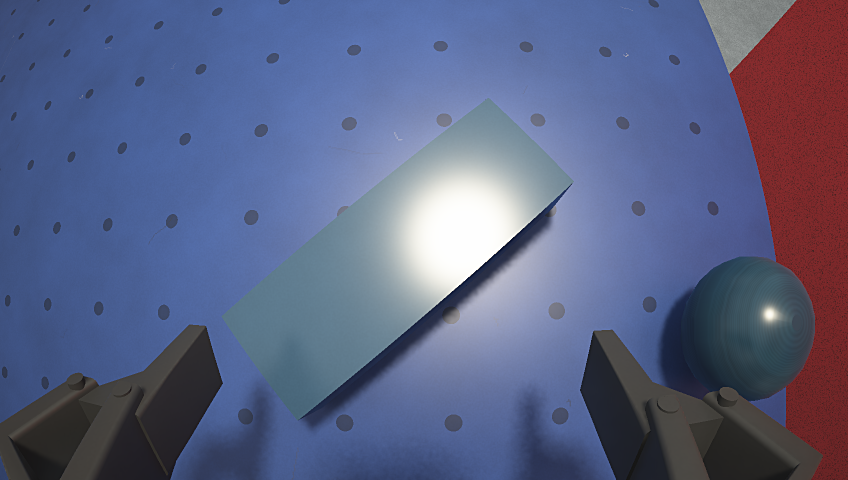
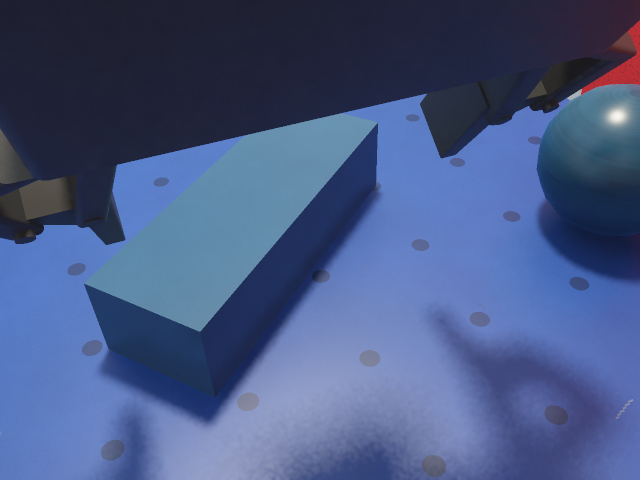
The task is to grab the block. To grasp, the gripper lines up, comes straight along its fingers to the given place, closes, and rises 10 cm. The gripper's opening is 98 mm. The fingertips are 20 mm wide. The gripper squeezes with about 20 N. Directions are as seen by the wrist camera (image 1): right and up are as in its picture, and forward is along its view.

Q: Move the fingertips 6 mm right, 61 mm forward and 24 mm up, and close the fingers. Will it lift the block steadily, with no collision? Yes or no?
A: No

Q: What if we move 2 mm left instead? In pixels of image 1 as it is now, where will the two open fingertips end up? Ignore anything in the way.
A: (209, 355) and (580, 362)

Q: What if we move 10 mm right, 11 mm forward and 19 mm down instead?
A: (267, 409) and (601, 410)

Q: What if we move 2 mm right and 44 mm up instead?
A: (217, 192) and (597, 189)

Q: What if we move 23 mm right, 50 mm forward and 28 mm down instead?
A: (334, 396) and (590, 393)

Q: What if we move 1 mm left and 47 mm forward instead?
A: (269, 324) and (538, 327)

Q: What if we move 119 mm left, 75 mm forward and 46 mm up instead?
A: (85, 212) and (243, 207)
